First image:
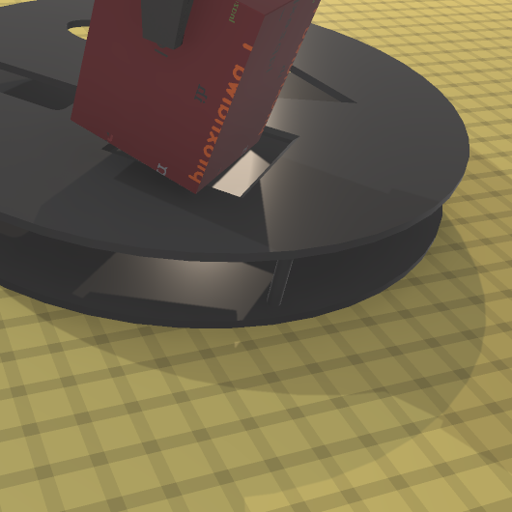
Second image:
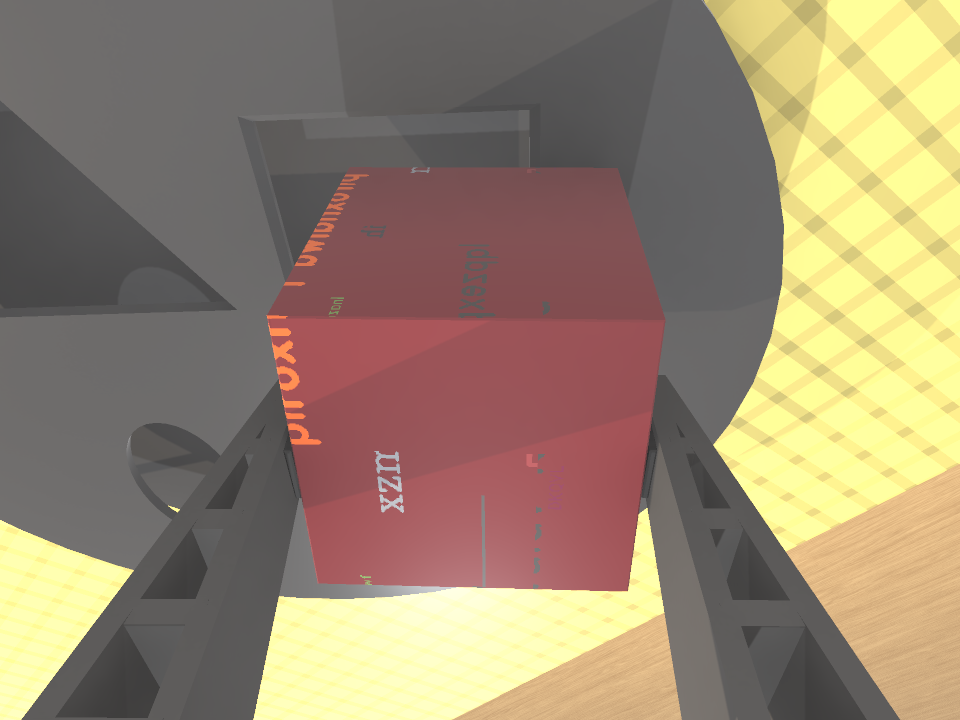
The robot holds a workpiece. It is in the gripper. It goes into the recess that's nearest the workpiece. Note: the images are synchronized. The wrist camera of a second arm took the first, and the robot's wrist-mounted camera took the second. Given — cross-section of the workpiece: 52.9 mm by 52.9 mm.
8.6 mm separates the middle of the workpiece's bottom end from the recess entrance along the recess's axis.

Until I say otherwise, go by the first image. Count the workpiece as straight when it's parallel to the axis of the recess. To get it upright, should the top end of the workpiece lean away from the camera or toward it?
away
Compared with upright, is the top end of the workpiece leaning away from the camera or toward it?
toward
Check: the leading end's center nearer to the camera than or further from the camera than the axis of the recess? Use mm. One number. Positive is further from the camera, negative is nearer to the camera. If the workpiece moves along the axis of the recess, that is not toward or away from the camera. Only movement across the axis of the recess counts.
-12.4
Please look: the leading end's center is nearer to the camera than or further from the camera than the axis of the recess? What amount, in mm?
nearer, 12.4 mm
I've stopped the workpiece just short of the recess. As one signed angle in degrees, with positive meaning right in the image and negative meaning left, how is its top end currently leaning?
11°
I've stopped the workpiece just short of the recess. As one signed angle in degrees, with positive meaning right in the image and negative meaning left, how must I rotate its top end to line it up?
-11°
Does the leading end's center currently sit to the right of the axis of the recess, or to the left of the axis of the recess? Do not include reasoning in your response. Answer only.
left
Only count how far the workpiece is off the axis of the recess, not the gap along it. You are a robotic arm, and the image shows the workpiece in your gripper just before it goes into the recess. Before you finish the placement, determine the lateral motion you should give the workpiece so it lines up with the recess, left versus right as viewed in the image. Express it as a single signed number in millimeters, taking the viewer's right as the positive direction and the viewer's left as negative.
+13.8 mm
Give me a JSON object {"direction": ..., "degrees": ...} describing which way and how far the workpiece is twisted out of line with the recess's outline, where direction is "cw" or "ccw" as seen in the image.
{"direction": "cw", "degrees": 2}
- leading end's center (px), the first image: (168, 131)
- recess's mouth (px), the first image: (204, 142)
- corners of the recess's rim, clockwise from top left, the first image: (108, 148), (174, 100), (293, 136), (239, 193)
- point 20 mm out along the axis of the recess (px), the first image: (211, 91)
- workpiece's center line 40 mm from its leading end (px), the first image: (204, 23)
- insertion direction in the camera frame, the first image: [-0.06, 0.71, 0.71]
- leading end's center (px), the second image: (483, 286)
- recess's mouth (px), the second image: (405, 236)
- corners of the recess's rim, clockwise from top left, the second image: (250, 125), (529, 113), (530, 325), (307, 331)
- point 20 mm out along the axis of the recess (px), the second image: (397, 294)
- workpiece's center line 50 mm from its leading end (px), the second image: (471, 430)
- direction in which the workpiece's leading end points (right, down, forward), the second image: [0.04, -0.55, 0.84]
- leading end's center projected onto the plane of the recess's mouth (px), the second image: (484, 262)
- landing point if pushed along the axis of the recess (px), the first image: (166, 153)
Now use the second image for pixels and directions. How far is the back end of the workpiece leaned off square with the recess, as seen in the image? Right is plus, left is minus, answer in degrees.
-3°
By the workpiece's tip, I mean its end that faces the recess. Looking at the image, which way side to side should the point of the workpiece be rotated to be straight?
Left
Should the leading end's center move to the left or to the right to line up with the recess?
left
